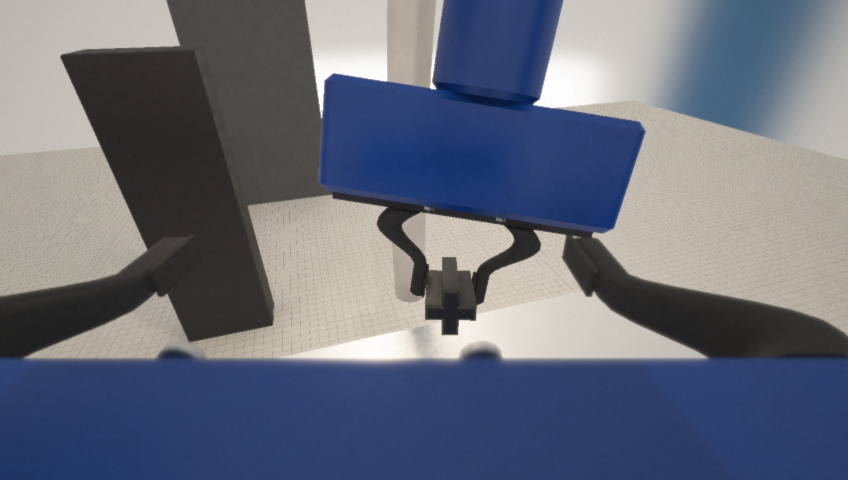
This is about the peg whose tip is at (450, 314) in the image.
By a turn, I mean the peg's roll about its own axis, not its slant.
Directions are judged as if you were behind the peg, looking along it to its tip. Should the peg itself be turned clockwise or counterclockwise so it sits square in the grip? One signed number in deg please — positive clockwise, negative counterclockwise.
-9
